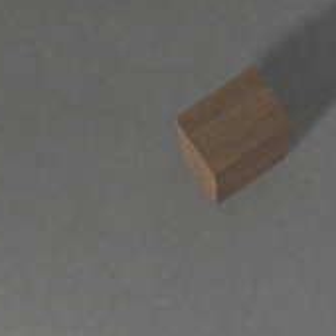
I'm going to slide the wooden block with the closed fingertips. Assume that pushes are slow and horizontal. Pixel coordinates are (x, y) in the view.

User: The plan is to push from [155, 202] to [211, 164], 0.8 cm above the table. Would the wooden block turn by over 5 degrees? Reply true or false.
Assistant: false
